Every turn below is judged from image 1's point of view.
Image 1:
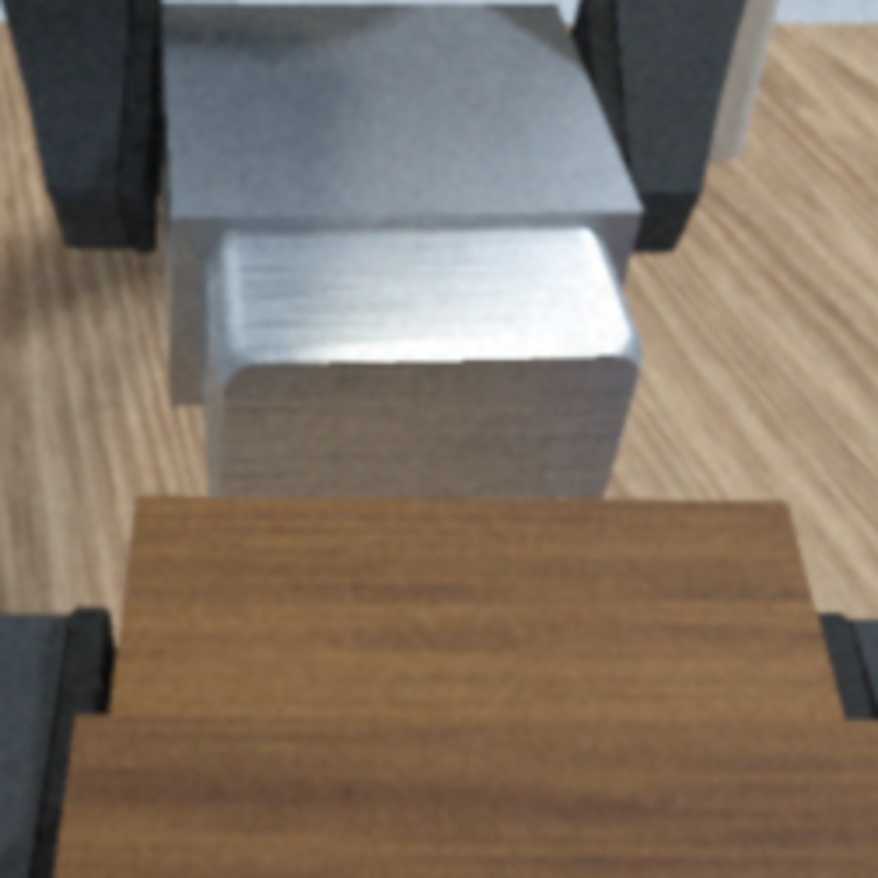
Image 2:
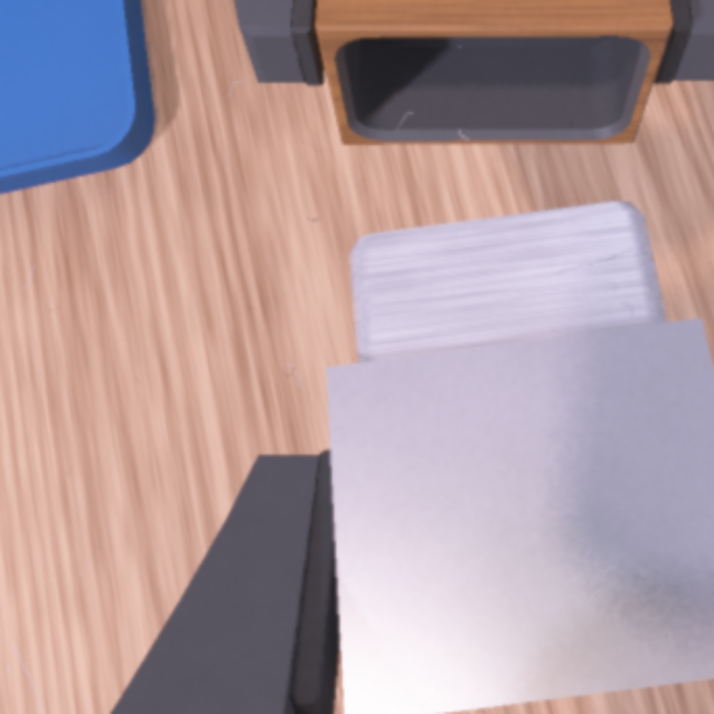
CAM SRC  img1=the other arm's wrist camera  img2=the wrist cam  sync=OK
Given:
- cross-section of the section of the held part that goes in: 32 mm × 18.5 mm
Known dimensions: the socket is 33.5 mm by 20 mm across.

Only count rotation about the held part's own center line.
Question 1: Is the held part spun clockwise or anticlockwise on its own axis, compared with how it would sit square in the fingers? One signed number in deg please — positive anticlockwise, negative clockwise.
-3.8
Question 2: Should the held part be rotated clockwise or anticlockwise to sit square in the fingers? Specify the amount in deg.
anticlockwise, 3.8 deg
